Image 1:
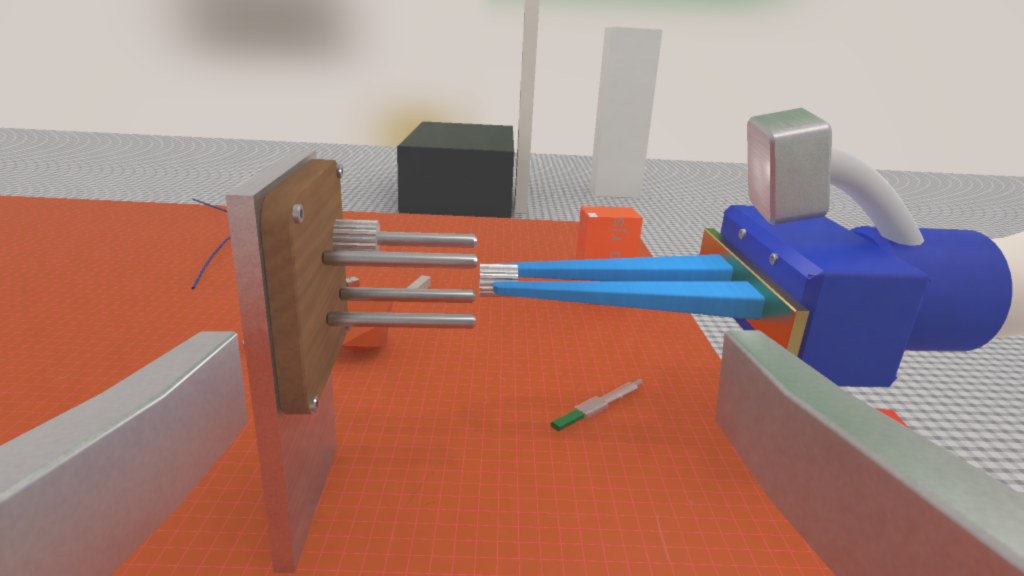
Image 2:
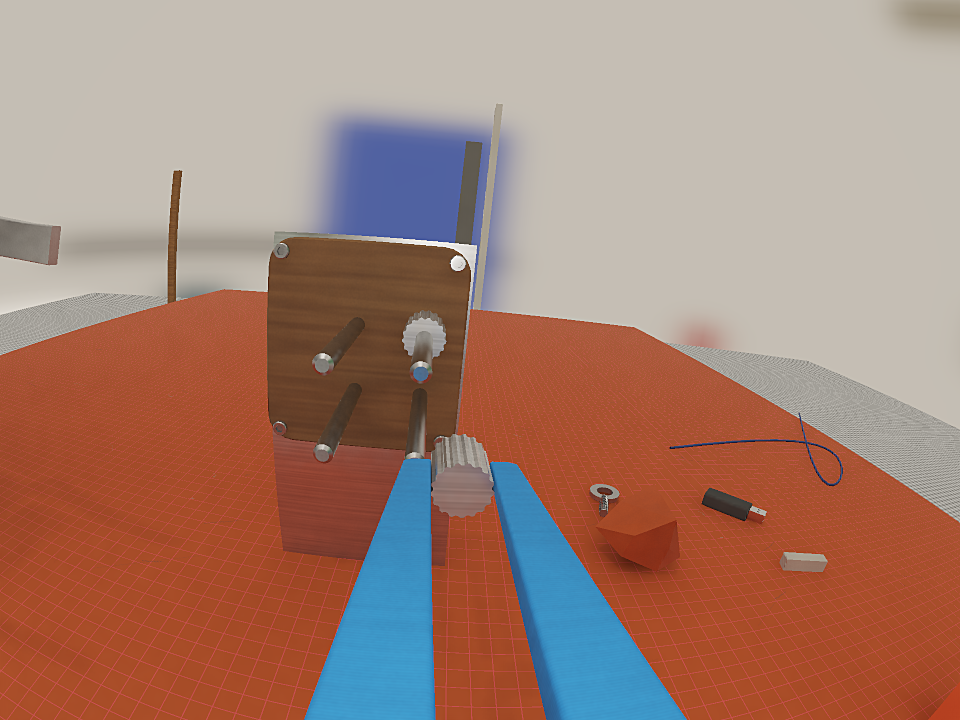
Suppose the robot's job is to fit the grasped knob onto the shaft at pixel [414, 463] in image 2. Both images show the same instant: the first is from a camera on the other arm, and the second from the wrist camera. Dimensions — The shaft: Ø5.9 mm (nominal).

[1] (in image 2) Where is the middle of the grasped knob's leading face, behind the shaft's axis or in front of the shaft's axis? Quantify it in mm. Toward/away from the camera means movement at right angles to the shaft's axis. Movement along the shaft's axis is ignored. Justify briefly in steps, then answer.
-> Image 2: leading end at (458, 459), shaft at (414, 463)
Image 1: leading end at (479, 280), shaft at (474, 296)
Let g be the gap along the axis, d the offset away from image 2's camera, and s the offset to the right in image 2
s ≈ 11.8 mm
In image 2 it looks -2.0 mm out along the axis: 0.46 g + 0.88 d - 0.09 s = -2.0
In image 1 it looks 2.0 mm out along the axis: 1.0 g - 0.01 d - 0.01 s = 2.0
Solving: g = 2.1 mm, d = -2.2 mm
Answer: In front, 2.2 mm
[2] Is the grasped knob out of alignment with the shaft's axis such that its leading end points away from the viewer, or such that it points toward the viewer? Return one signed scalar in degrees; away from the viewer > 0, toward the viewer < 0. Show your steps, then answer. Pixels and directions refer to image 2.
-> If it were straight, the grasped knob would be seen about 27° from end-on
It's seen about 27° from end-on
Its back end leans 27 - 27 = 0°
Answer: 0
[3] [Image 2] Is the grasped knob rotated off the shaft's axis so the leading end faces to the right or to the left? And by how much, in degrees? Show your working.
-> Leading end at (458, 459)
10 mm back along its center line: (460, 477)
If it were straight, that would be at (460, 477)
The difference has a component of 0.0 px to the right
At about 4.05 px/mm, that's 0.0 / 4.05 = 0.0 mm
Its back end leans asin(0.0 / 10) = 0° that way
Answer: 0°
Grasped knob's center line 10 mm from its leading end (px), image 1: (501, 280)
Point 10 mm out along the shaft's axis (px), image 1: (497, 297)
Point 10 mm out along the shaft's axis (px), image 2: (413, 481)
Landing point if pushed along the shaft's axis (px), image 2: (458, 455)
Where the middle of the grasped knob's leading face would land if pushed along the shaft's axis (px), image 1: (475, 280)
